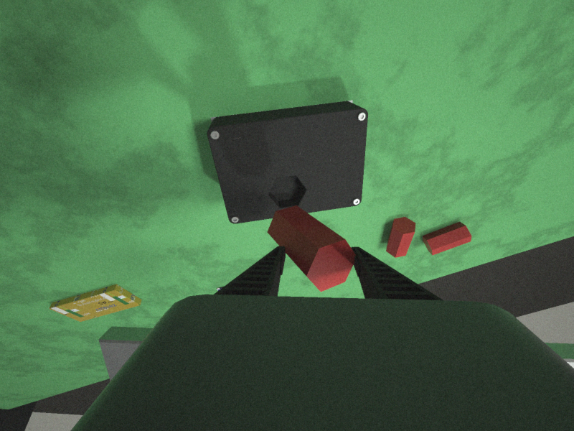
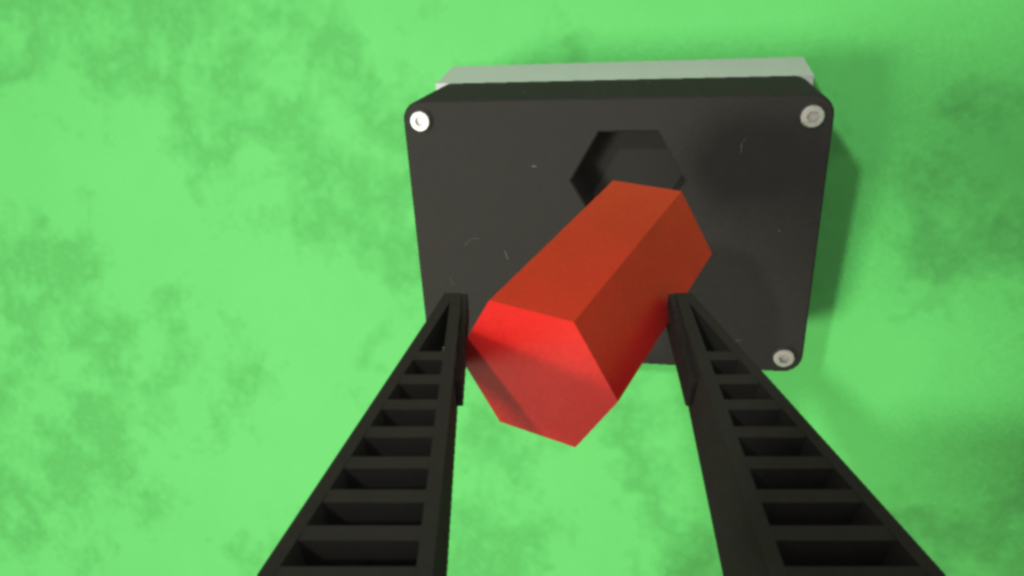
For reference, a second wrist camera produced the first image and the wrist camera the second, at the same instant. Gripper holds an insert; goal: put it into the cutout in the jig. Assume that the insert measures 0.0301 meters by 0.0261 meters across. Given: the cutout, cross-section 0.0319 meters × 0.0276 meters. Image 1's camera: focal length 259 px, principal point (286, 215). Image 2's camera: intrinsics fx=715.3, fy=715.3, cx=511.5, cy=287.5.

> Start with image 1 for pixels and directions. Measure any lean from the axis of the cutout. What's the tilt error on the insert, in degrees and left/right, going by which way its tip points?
19° left
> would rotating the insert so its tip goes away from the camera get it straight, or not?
no
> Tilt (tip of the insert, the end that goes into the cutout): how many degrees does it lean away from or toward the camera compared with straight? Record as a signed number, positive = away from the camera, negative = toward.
5°
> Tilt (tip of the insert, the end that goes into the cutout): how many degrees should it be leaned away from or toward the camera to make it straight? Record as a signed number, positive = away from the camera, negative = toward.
-5°
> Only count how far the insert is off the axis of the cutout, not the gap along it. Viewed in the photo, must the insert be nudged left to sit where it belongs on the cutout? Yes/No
No
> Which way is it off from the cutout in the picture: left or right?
Left
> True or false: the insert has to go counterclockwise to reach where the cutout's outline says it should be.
True.
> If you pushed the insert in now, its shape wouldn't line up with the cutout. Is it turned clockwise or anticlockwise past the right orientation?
It's turned clockwise past it.
